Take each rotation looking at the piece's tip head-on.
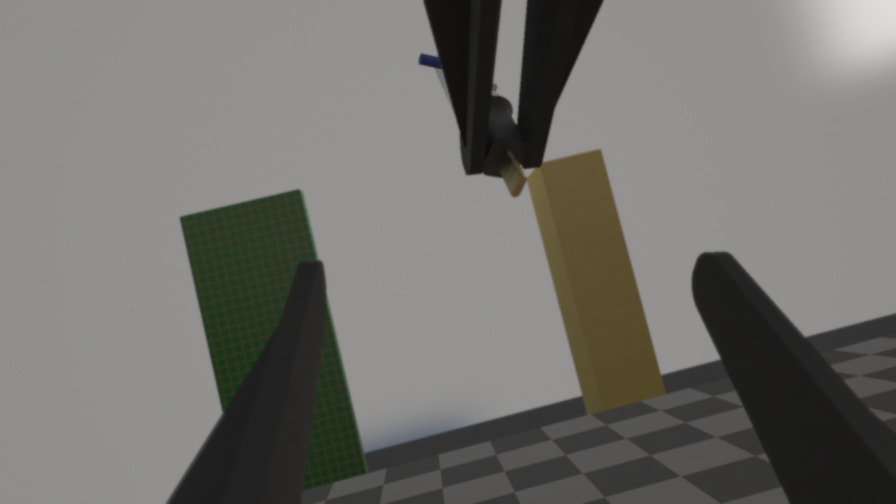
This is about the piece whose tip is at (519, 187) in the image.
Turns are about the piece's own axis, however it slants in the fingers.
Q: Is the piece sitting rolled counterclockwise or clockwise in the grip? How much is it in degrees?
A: clockwise, 18 deg
